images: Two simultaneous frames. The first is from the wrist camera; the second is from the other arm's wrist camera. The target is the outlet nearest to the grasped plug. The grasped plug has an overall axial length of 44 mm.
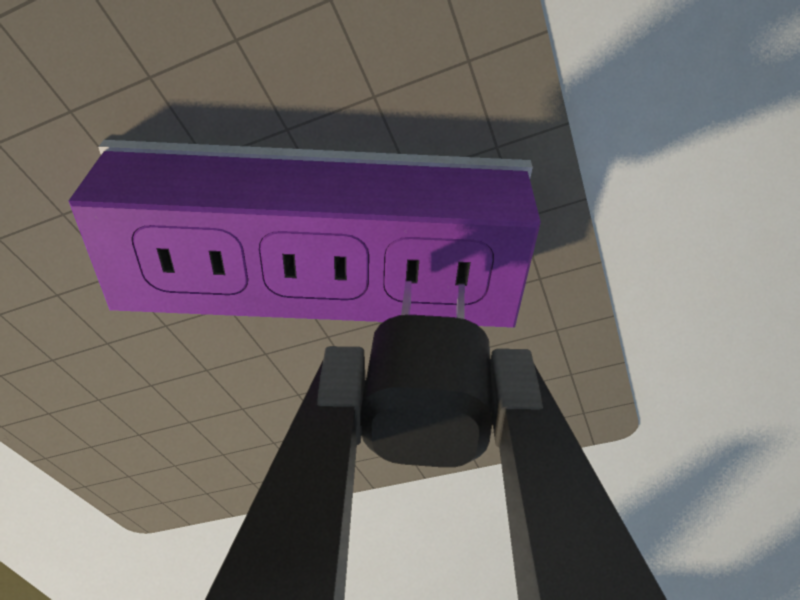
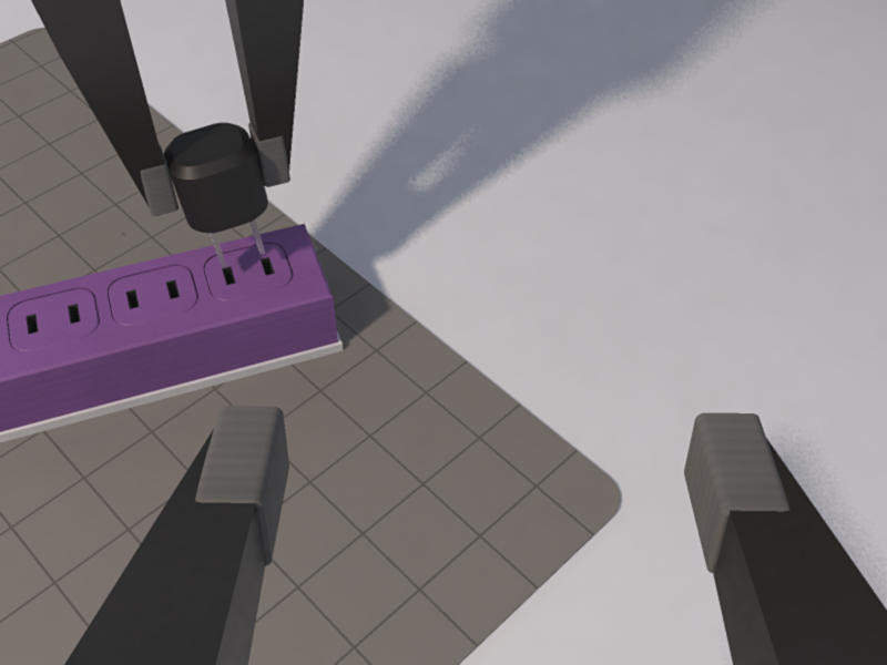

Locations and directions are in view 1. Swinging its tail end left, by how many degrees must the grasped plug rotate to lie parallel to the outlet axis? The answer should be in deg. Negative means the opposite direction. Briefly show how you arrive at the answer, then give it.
Tip at (434, 292)
30 mm back along its center line: (428, 383)
If it were straight, that would be at (438, 389)
The difference has a component of 9.4 px left
At about 4.85 px/mm, that's 9.4 / 4.85 = 1.9 mm
Its tail end leans asin(1.9 / 30) = 4° that way, so its tip points right
So: -4
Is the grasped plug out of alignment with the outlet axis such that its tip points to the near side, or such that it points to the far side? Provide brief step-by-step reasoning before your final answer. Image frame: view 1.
If it were straight, the grasped plug would be seen about 42° from end-on
It's seen about 39° from end-on
Its tail end leans 42 - 39 = 3° to the near side, so its tip points to the far side
So: far side
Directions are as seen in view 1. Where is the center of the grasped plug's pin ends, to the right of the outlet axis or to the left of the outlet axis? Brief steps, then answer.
Tip at (434, 292), outlet at (437, 272)
Gap along the axis ≈ 7.5 mm
Pushed straight in, it lands at (433, 272)
Its miss has a component of 3.9 px left
Scale that way ≈ 3.99 px/mm
Offset = 3.9 / 3.99 = 1.0 mm
So: left
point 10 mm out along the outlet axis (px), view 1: (438, 299)
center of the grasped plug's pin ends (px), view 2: (241, 255)
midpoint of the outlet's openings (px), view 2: (248, 270)
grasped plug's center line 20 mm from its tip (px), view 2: (226, 207)
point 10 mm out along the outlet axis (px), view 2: (243, 249)
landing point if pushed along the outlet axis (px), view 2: (245, 271)
